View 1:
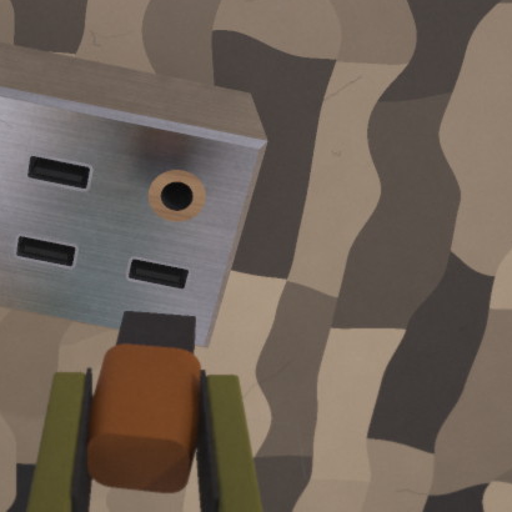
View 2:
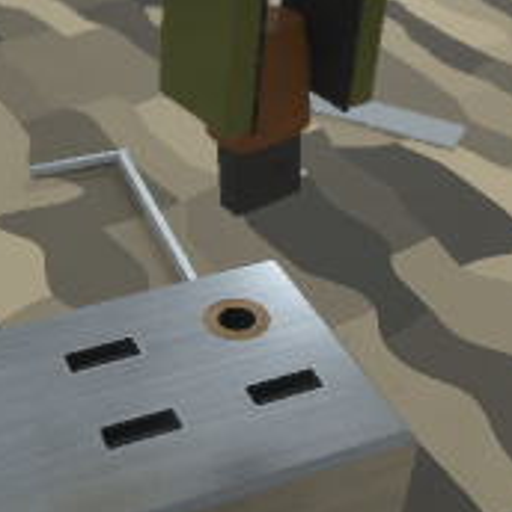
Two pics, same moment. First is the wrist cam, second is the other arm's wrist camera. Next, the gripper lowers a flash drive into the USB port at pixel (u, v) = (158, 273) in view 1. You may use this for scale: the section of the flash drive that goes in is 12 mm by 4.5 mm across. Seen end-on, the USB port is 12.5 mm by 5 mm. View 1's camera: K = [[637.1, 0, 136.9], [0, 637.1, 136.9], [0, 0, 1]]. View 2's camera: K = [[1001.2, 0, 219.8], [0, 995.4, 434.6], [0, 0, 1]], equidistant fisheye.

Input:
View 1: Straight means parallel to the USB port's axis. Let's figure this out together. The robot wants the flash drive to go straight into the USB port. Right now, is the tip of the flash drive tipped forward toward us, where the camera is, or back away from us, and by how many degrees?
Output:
Back away from us, 2 degrees.
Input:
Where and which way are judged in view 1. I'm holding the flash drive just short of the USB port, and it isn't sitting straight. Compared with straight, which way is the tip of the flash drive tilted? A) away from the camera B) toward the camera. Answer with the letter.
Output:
A
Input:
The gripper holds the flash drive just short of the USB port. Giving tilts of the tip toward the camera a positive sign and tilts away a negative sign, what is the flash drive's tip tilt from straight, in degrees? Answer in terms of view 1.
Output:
-2°
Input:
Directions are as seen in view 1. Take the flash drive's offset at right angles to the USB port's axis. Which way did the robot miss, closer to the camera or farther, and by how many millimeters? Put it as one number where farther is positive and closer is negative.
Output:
-10.0 mm
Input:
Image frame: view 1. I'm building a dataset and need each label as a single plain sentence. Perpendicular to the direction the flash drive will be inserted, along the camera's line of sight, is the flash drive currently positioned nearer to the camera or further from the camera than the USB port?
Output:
It is positioned nearer to the camera.
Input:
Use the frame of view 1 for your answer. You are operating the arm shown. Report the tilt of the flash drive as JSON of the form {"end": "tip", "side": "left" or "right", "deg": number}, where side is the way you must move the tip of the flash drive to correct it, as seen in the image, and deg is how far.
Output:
{"end": "tip", "side": "left", "deg": 4}
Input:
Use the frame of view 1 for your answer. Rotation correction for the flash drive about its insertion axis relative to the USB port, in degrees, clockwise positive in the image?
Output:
+11
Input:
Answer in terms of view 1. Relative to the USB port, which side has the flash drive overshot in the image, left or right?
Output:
Right
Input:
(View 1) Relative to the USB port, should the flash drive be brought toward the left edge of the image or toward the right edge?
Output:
It should be brought toward the left edge.
